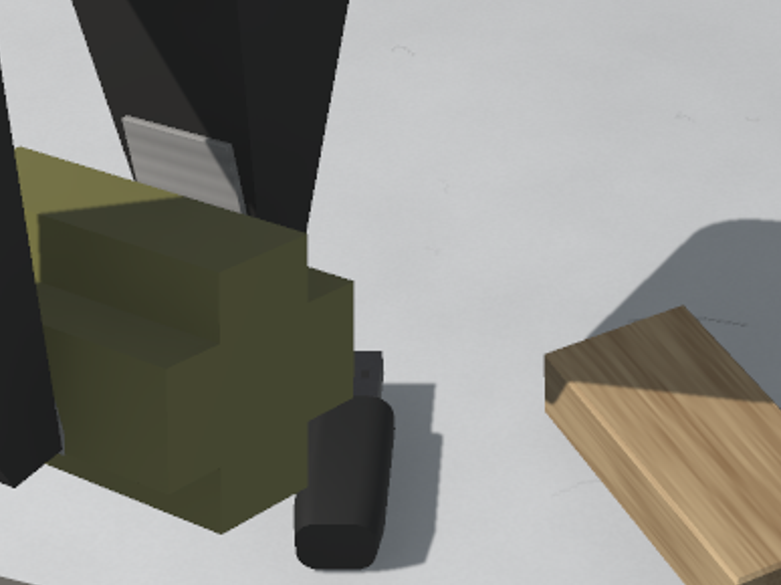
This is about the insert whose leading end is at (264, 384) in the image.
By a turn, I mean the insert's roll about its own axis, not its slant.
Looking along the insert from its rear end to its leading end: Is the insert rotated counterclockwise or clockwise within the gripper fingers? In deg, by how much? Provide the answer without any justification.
Counterclockwise, 15°
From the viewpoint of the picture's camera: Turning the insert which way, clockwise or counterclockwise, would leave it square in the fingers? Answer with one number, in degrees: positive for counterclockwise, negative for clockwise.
15
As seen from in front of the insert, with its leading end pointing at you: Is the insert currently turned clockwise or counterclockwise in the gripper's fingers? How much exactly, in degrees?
Clockwise, 15°
